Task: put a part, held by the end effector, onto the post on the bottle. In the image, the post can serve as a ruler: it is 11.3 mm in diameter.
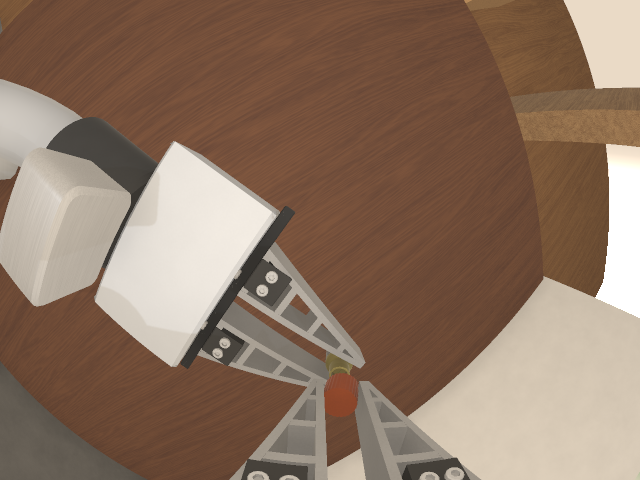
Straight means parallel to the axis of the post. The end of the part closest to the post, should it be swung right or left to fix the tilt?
It should be swung left.
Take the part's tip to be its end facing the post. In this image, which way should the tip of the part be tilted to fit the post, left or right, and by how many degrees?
Left, 7 degrees
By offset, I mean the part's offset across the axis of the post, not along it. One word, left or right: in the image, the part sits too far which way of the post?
right
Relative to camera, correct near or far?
Near
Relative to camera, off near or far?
Far
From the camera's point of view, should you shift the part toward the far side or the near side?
The near side
